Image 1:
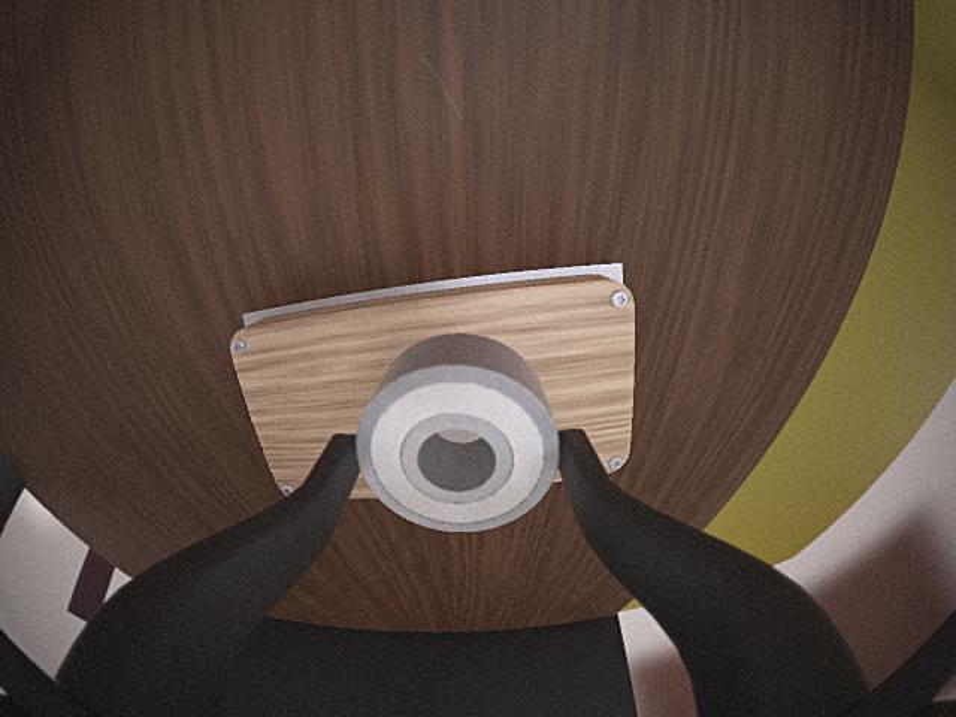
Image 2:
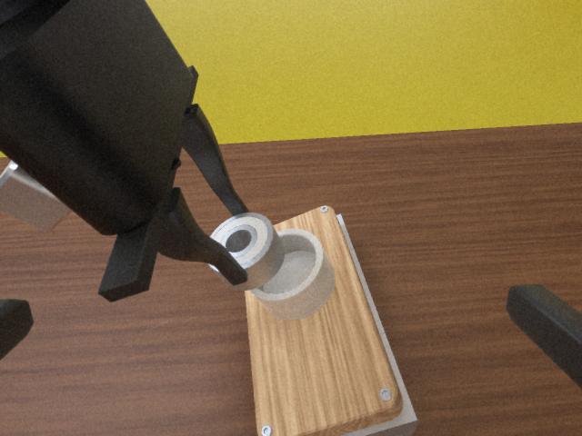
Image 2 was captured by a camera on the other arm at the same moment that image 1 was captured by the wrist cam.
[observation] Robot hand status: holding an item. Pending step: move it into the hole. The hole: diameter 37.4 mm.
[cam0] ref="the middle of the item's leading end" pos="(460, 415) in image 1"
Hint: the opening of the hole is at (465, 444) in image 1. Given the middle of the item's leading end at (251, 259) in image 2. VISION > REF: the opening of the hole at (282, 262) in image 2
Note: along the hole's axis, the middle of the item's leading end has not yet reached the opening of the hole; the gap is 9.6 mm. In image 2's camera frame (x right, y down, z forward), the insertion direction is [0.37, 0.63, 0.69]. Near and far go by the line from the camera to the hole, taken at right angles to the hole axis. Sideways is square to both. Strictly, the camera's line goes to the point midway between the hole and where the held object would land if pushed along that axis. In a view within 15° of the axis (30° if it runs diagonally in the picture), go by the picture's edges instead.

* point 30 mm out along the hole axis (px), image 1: (462, 528)
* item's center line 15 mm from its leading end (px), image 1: (456, 457)
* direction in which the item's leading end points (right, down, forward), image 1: [0.01, -0.36, 0.93]
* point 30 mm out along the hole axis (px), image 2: (258, 227)
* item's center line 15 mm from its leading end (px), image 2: (239, 242)
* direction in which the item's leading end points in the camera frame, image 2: [0.33, 0.63, 0.71]
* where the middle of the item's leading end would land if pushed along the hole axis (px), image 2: (259, 269)
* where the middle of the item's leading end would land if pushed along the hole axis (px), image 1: (462, 396)

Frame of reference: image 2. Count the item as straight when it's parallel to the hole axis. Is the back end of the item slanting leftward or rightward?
It slants rightward.

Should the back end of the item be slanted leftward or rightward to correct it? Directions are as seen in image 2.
It should be slanted leftward.

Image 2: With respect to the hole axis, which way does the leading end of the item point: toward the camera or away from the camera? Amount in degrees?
away, 2°

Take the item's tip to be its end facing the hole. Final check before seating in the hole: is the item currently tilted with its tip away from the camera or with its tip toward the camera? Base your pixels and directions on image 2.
It is tilted with its tip 2° away from the camera.

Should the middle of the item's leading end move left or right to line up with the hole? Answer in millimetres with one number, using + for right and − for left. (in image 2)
12
